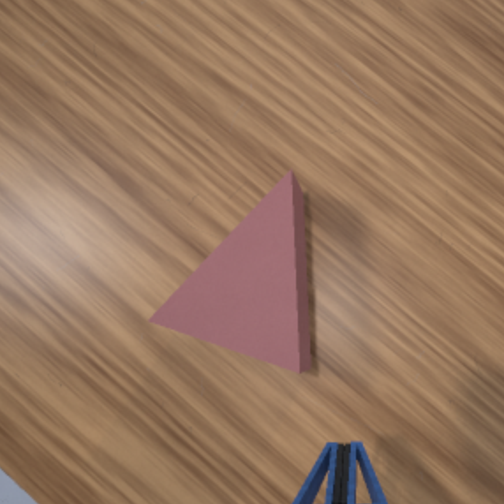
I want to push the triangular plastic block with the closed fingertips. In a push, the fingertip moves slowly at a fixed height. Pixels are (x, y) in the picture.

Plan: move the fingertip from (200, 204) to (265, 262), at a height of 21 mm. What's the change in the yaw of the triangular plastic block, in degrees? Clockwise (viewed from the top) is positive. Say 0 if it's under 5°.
33
